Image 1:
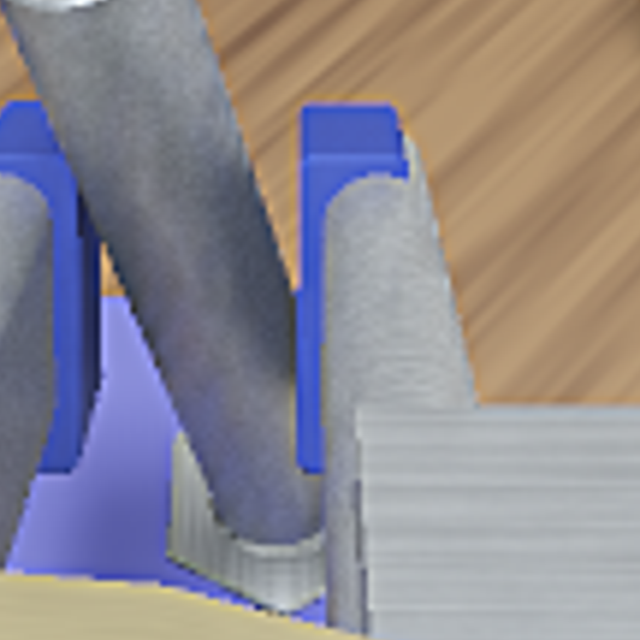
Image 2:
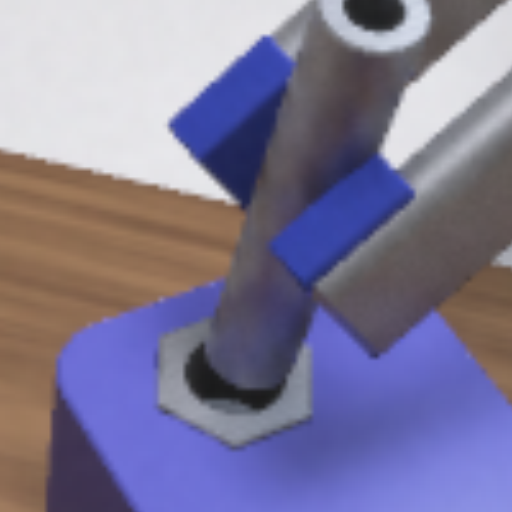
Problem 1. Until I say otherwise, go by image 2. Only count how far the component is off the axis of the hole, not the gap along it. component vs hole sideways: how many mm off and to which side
2 mm, right
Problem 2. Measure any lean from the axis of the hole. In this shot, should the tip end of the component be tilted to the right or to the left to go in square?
It should be tilted to the right.
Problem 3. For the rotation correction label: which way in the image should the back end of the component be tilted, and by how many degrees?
Left, 5°
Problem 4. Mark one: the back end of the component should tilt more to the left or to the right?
left
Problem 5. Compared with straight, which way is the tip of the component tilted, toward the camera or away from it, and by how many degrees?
Away from the camera, 5°
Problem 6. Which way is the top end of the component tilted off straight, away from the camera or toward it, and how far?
Toward the camera, 5 degrees
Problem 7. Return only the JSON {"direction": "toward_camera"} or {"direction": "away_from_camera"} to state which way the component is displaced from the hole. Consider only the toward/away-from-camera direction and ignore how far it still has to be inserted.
{"direction": "away_from_camera"}
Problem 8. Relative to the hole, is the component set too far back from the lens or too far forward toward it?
Too far back from the lens, 1 mm.
